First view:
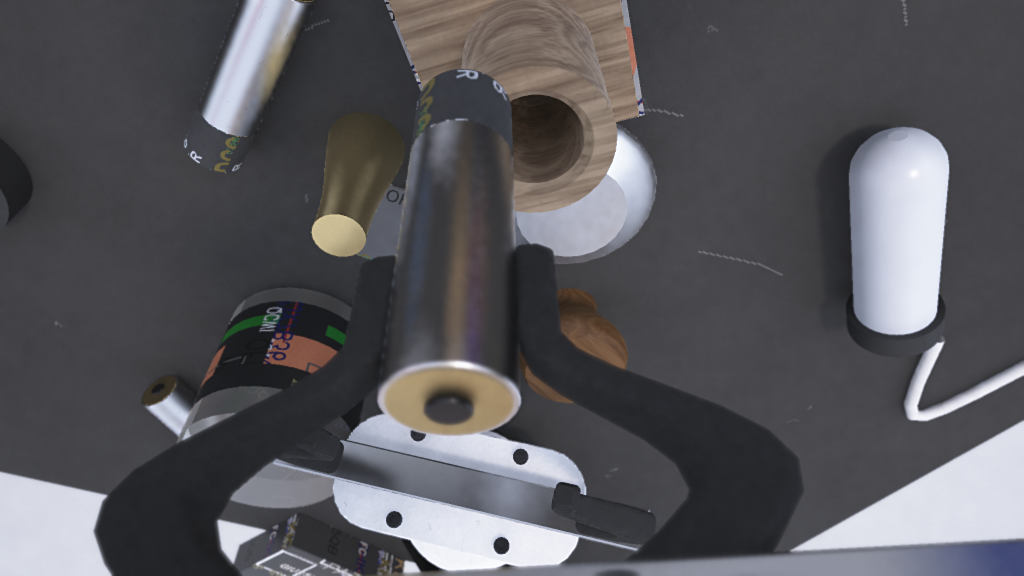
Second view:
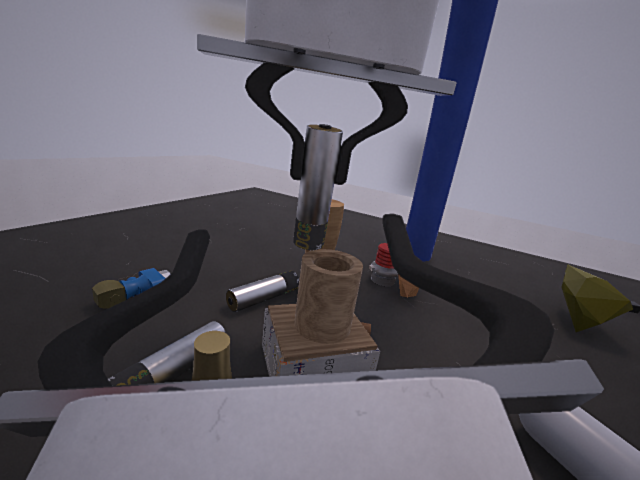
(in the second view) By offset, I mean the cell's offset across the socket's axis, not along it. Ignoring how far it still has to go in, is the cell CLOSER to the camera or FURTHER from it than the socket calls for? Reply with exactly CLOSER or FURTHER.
FURTHER

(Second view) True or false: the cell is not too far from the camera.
False

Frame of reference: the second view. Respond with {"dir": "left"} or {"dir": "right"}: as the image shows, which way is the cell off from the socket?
{"dir": "left"}

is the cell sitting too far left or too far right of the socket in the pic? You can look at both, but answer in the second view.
too far left

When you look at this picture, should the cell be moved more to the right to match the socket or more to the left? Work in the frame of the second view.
right

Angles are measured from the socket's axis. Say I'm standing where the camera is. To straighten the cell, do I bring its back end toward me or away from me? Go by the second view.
Away
